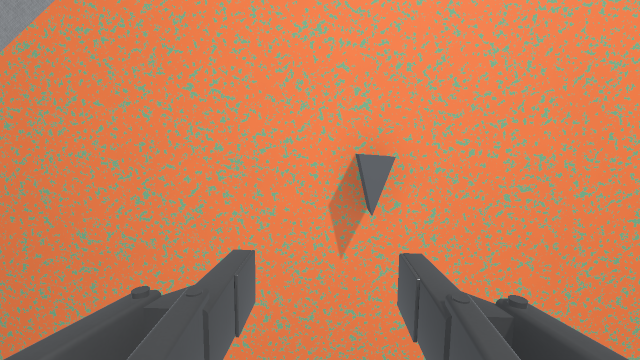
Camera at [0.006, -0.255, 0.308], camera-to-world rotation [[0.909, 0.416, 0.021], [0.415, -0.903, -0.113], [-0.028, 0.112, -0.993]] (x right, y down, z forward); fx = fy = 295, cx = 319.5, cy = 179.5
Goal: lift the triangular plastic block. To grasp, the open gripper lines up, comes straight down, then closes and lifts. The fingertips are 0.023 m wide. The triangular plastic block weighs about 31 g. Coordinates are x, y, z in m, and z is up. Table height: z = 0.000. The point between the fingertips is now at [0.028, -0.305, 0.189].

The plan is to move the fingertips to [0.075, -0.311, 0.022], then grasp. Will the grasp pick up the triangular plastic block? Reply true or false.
false

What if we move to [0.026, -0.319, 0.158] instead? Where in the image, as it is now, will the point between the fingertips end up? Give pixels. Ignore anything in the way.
[311, 271]

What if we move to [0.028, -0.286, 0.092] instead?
[338, 197]
